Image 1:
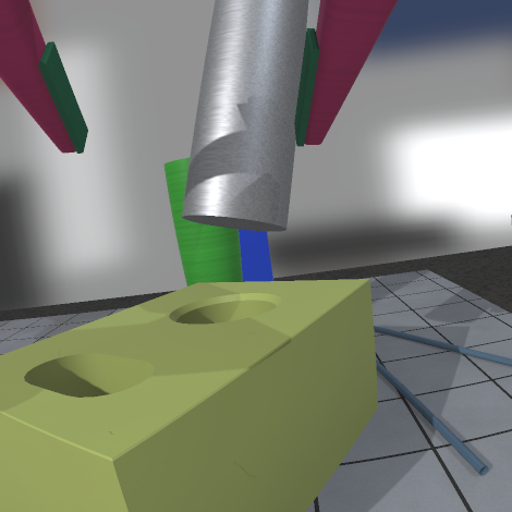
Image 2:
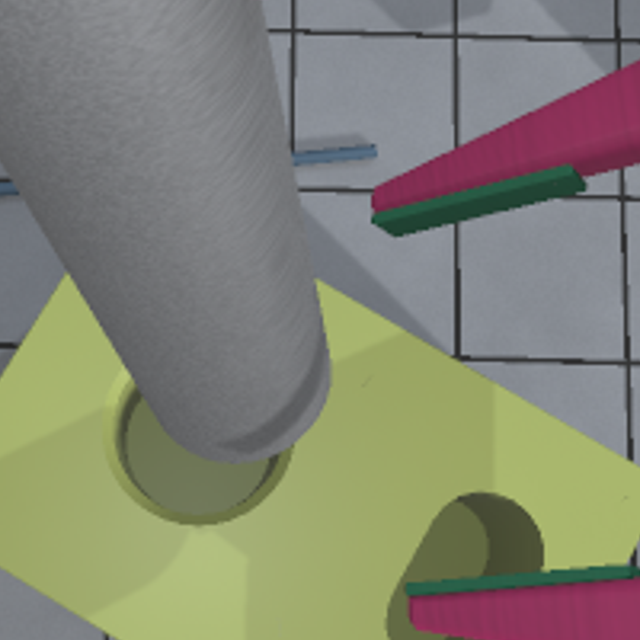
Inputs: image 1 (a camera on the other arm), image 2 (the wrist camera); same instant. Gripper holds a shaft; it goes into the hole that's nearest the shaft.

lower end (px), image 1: [234, 223]
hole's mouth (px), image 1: [225, 307]
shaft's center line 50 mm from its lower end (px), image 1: [253, 67]
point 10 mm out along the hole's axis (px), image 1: [220, 276]
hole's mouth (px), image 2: [198, 427]
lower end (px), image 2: [238, 373]
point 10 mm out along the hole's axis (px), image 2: [198, 423]
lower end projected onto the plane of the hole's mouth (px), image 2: [234, 390]
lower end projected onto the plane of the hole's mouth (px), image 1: [246, 309]
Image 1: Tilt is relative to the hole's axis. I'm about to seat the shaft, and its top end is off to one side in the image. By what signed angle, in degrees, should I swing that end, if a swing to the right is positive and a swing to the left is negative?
-15°
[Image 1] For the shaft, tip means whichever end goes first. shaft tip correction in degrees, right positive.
15
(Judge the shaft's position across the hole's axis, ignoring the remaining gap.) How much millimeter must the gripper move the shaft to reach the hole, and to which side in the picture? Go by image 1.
6.3 mm to the left
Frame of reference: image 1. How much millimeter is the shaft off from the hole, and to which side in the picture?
6.3 mm to the right
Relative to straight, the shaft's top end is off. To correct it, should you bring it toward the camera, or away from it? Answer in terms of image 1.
toward
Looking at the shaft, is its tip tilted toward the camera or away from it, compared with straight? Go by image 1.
toward
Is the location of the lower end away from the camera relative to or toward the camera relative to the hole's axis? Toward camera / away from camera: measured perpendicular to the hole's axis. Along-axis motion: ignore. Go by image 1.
toward
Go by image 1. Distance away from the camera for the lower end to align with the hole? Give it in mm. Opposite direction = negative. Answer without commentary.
7.1
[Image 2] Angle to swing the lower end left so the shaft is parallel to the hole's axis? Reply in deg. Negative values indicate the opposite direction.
10
